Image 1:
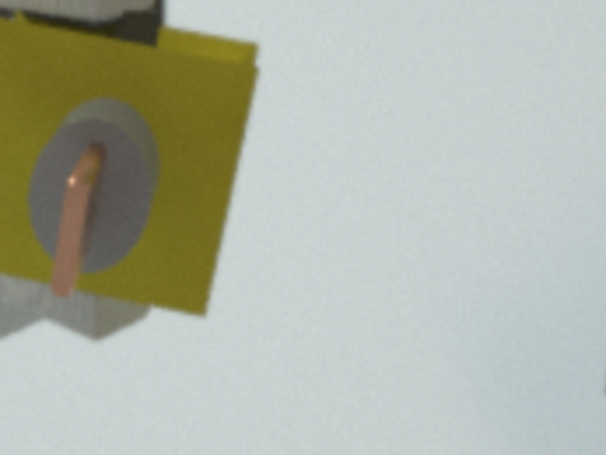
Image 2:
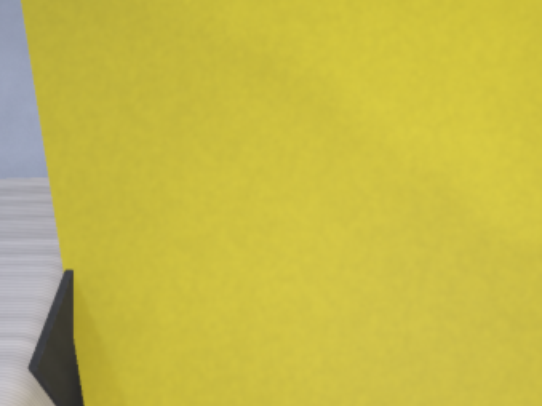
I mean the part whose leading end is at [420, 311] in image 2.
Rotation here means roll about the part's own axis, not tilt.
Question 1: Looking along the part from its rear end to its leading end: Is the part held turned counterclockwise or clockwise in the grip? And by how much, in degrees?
counterclockwise, 9°
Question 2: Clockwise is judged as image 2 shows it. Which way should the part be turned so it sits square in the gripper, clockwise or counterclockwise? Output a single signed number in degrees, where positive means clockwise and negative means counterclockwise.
9
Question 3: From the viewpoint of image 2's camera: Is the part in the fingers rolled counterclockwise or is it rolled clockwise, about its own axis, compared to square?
counterclockwise
